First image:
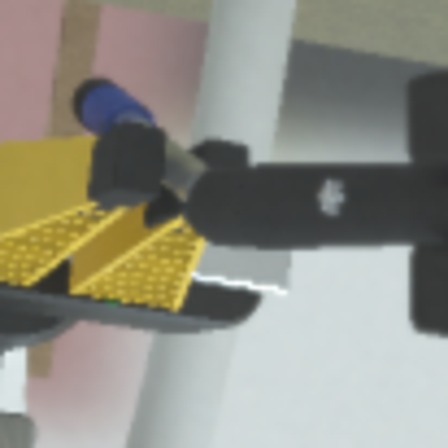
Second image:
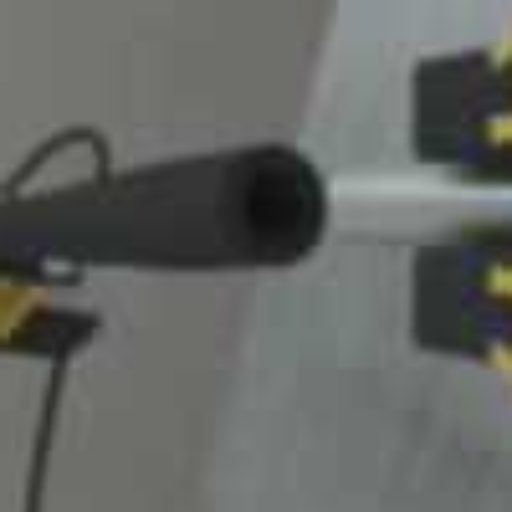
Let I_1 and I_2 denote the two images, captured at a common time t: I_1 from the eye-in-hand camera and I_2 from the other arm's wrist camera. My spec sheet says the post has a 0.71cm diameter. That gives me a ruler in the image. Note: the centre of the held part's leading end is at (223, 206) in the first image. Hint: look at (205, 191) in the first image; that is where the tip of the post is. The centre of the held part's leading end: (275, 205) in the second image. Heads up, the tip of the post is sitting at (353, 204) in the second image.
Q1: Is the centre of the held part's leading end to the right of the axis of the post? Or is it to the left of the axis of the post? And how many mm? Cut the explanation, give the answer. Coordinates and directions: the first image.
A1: Left, 0.1 mm
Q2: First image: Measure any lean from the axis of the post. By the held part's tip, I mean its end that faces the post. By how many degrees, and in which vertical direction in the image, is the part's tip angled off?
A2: 15° down
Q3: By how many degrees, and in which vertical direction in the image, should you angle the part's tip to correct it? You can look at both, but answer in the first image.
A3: 15° up
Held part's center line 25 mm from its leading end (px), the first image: (281, 206)
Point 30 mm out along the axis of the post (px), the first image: (268, 242)
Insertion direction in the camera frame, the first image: [-0.22, -0.24, 0.94]
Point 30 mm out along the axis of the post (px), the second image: (144, 204)
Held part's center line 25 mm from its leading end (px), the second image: (163, 216)
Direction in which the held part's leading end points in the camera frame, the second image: [0.37, -0.05, -0.93]
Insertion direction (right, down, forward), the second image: [0.59, 0.00, -0.80]
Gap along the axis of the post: 10.1 mm
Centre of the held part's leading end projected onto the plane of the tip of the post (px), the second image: (352, 206)
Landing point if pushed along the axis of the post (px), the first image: (204, 191)
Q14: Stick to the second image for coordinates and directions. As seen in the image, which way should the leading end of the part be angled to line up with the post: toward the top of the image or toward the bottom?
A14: bottom
